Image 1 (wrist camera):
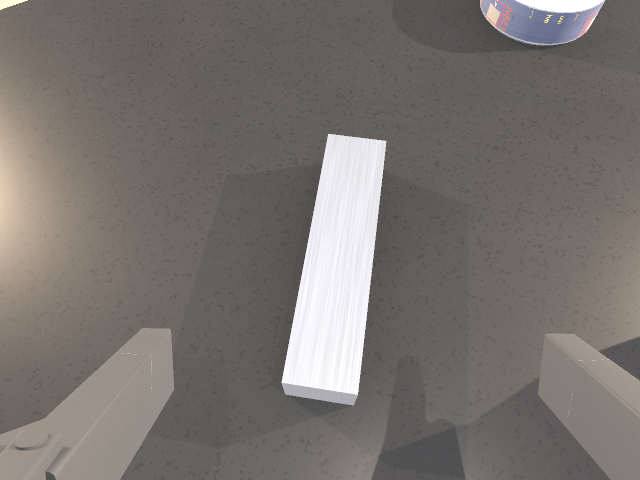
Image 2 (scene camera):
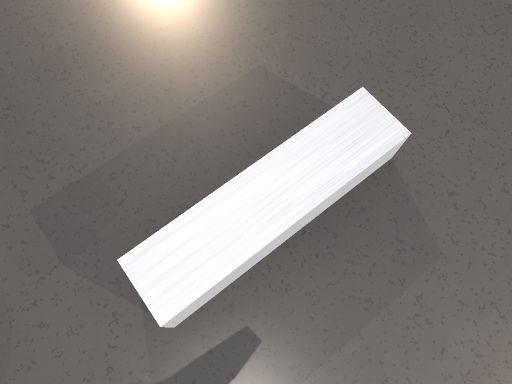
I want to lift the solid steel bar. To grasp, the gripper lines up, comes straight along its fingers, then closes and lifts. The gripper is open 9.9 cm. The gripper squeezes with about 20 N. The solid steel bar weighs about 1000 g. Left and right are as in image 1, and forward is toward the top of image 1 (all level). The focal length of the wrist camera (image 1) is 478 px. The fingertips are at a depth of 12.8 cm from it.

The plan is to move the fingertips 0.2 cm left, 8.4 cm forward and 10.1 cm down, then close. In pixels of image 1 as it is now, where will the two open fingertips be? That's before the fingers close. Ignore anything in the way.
(241, 252) and (425, 254)

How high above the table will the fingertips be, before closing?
1.3 cm

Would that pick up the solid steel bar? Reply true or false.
true

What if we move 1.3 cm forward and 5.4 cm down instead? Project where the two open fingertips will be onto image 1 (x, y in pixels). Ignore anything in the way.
(215, 361) and (474, 364)

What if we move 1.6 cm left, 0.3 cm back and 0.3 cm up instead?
(107, 369) and (488, 374)

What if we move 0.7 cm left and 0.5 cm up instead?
(141, 354) and (521, 359)

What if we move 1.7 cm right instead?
(234, 360) and (603, 365)

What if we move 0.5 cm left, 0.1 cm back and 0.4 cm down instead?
(158, 366) and (519, 371)

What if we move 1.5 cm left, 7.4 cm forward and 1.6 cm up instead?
(145, 109) and (462, 113)

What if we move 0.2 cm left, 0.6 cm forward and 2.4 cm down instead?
(188, 359) and (499, 364)
